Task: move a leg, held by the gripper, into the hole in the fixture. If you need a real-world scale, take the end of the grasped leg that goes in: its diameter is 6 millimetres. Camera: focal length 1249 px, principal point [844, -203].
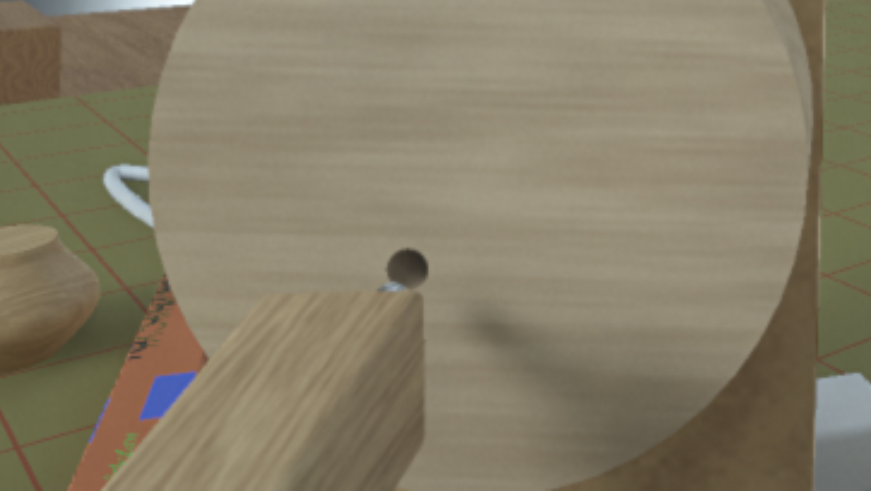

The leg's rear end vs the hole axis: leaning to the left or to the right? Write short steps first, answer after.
Tip at [393, 301]
30 mm back along its center line: [324, 397]
If it were straight, that would be at [308, 396]
The difference has a component of 15.6 px to the right
At about 7.84 px/mm, that's 15.6 / 7.84 = 2.0 mm
Its rear end leans asin(2.0 / 30) = 4° that way, so its tip points to the left
Answer: right
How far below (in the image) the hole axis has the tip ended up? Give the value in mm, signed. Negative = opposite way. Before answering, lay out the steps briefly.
Tip at [393, 301], hole at [407, 269]
Gap along the axis ≈ 11.1 mm
Pushed straight in, it lands at [418, 273]
Its miss has a component of 4.4 px toward the bottom of the picture
Scale that way ≈ 6.24 px/mm
Offset = 4.4 / 6.24 = 0.7 mm
Answer: 0.7
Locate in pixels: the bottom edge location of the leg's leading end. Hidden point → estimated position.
[393, 320]
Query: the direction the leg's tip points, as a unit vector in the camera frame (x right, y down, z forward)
[-0.07, 0.00, 1.00]
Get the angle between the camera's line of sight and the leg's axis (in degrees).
26°
